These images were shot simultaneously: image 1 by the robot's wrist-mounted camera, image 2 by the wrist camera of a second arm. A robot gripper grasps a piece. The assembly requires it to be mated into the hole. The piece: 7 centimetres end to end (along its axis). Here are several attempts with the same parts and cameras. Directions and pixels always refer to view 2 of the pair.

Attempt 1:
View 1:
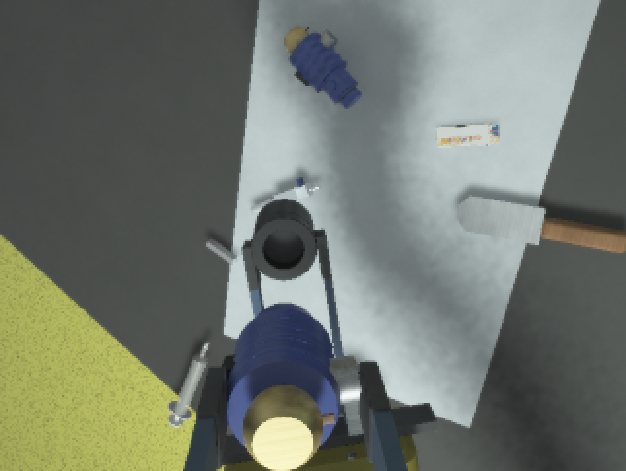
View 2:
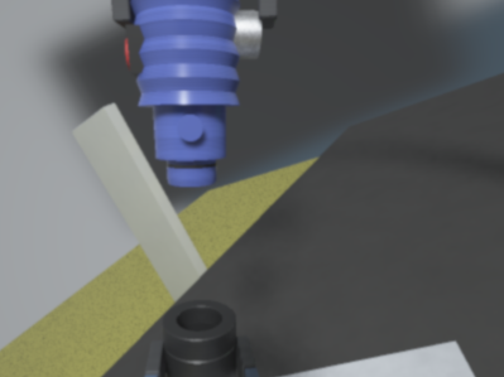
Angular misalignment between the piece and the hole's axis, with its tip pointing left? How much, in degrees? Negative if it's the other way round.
0.3
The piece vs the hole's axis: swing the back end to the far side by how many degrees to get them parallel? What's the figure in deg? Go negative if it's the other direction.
-1.6
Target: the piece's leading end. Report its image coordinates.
(192, 182)
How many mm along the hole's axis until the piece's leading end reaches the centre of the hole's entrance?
58.8 mm

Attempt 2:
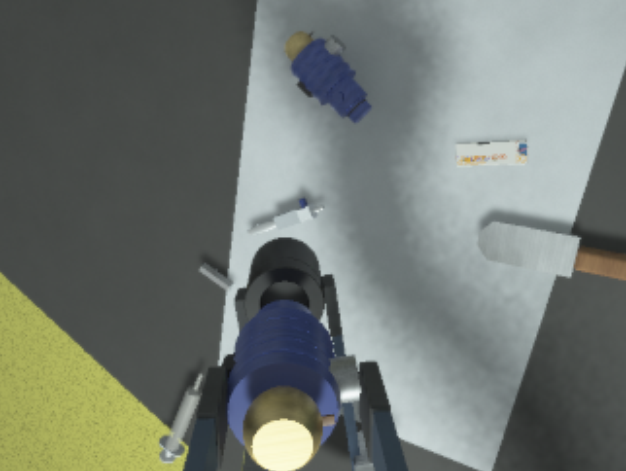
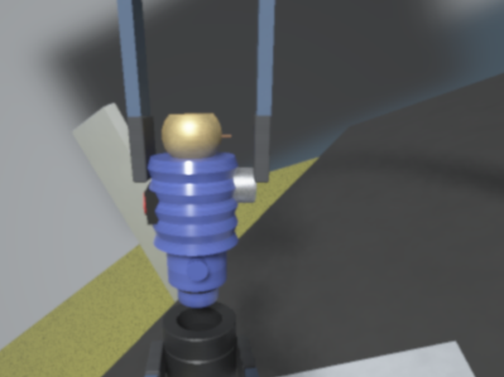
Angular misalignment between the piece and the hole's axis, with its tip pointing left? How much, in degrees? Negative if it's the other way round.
0.1
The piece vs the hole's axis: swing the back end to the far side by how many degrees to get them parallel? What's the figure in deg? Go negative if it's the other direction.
0.0
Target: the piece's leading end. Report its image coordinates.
(198, 297)
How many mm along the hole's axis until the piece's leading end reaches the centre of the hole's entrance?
10.4 mm

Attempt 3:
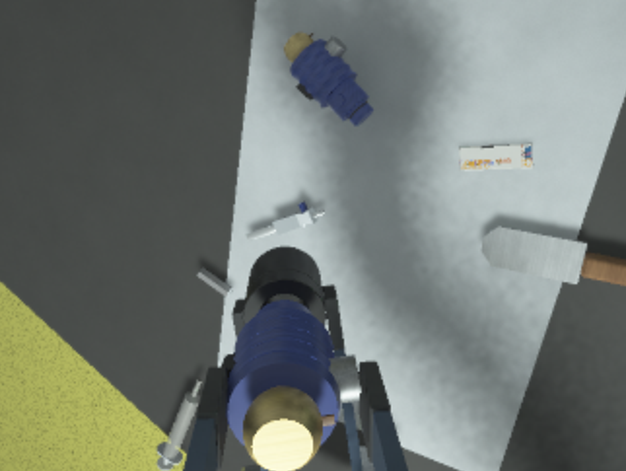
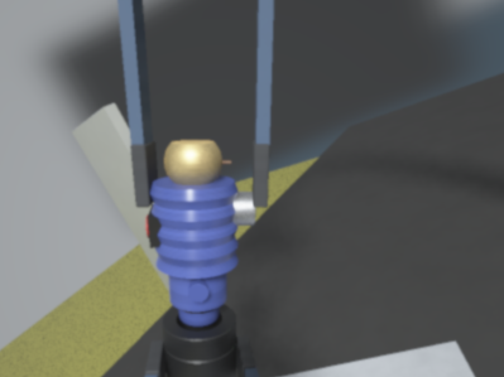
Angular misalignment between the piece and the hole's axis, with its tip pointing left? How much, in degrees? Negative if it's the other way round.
0.0
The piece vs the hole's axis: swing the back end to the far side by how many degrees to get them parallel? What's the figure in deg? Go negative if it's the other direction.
0.0
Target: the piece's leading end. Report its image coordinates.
(199, 315)
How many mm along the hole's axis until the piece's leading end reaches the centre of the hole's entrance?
1.2 mm
